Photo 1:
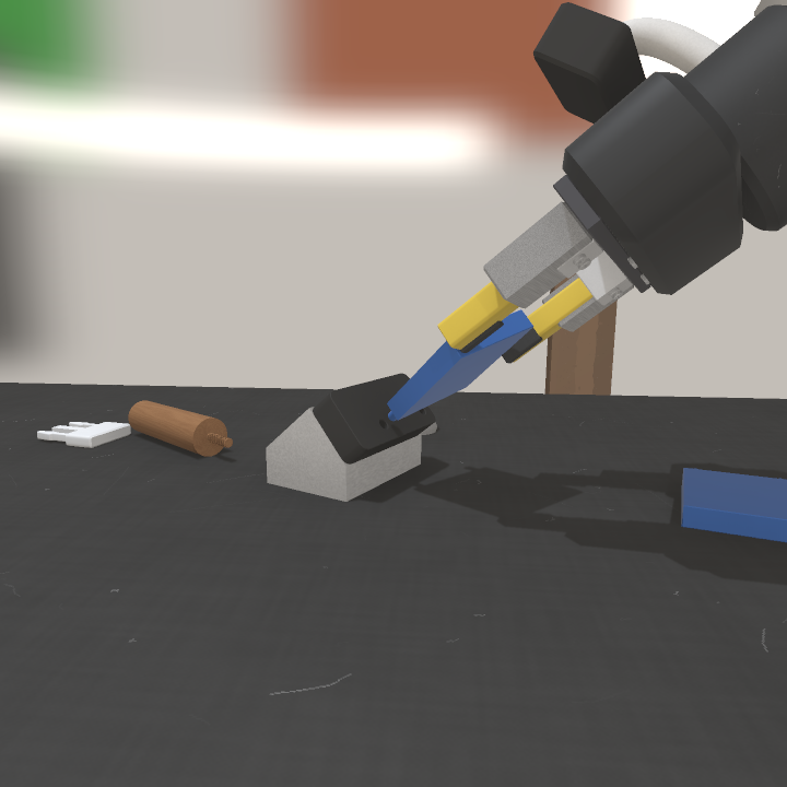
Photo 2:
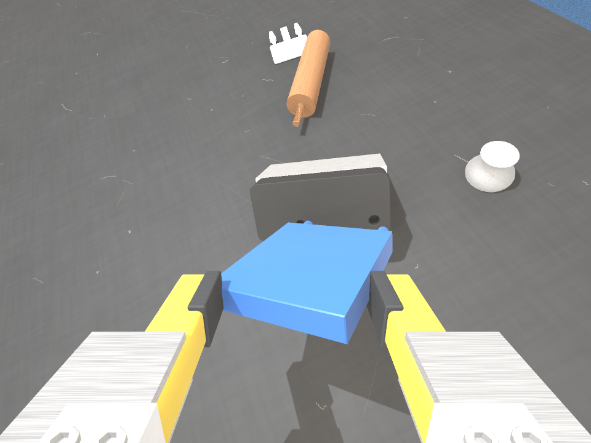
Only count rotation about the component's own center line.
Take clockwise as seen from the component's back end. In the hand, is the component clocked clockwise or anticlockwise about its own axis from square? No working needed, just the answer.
Anticlockwise
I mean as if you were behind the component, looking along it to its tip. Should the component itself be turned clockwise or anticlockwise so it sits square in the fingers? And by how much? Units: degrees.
Clockwise, 7.7°
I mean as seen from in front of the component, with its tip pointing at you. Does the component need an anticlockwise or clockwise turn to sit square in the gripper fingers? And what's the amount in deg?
Anticlockwise, 7.7°
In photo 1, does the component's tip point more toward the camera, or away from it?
Away
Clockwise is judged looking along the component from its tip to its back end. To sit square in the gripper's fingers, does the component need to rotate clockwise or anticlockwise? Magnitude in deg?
Anticlockwise, 7.7°
